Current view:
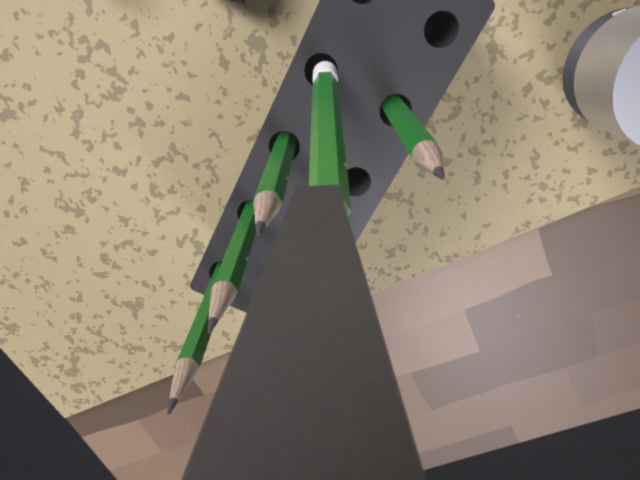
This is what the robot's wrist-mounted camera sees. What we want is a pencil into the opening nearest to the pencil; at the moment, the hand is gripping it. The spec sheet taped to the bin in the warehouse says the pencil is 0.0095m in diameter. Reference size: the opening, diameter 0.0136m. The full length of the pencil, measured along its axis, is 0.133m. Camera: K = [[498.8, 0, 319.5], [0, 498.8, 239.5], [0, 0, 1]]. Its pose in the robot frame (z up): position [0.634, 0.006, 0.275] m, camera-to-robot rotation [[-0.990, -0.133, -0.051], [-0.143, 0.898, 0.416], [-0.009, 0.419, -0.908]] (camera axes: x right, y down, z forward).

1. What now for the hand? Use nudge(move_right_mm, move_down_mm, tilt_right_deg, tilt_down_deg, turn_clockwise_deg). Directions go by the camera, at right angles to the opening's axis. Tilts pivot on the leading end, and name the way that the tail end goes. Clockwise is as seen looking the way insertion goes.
nudge(-1.7, -0.7, -1, -9, 0)
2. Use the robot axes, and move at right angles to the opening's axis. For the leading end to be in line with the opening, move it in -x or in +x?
+x
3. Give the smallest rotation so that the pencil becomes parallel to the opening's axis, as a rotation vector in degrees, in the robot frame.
[9, 2, 0]
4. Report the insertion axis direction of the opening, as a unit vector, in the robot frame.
[0.00, 0.00, -1.00]
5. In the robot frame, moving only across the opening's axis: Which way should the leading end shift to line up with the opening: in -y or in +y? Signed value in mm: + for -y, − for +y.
0.5
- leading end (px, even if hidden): (325,72)
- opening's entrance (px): (321,70)
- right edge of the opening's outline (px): (337,70)
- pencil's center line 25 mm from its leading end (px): (325,92)
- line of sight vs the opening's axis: 6°
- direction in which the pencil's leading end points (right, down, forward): [0.00, -0.56, 0.83]
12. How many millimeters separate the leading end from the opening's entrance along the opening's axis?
Hard to tell from nearly end-on: probably 0 to 10 mm. A look from the side would help.
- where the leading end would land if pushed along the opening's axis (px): (325,72)
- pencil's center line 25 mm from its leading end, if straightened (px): (325,80)
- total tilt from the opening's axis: 9°
